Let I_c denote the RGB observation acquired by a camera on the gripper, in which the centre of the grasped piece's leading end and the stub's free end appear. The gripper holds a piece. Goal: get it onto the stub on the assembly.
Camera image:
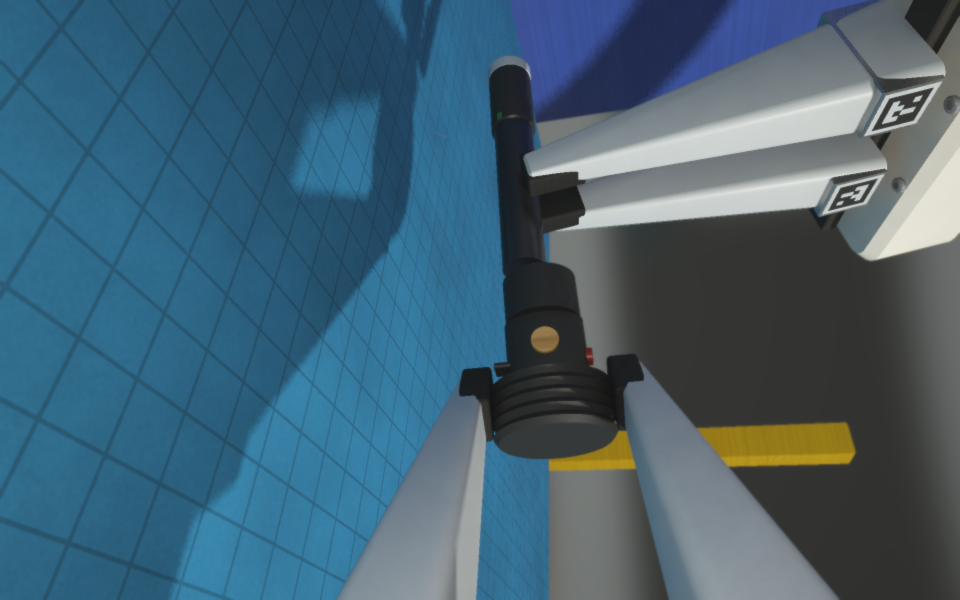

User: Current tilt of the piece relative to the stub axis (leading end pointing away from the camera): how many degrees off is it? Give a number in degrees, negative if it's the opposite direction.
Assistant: 0.6
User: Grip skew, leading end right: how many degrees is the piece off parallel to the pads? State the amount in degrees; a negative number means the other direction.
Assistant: -0.6
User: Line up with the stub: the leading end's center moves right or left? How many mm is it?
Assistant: left, 3.7 mm
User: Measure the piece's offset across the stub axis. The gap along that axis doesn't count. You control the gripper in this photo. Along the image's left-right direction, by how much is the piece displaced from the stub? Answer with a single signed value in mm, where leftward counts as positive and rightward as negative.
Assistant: -3.7 mm
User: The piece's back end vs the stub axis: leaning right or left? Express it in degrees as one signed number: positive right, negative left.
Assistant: 0.8
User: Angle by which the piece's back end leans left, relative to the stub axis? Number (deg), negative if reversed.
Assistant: -0.8
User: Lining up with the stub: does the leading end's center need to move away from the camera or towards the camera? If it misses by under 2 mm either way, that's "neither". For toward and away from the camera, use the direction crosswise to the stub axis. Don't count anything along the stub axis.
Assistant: away
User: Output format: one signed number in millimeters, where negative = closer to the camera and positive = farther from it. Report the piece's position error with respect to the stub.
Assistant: -3.7
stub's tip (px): (524, 269)
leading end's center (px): (538, 281)
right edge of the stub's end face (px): (546, 267)
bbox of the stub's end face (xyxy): [502, 257, 546, 281]
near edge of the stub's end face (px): (523, 257)
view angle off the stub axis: 57.7°
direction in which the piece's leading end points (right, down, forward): [-0.05, -0.86, 0.51]
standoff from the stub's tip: 6.9 mm
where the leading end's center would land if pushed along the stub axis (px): (536, 261)
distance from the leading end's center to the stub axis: 5.3 mm
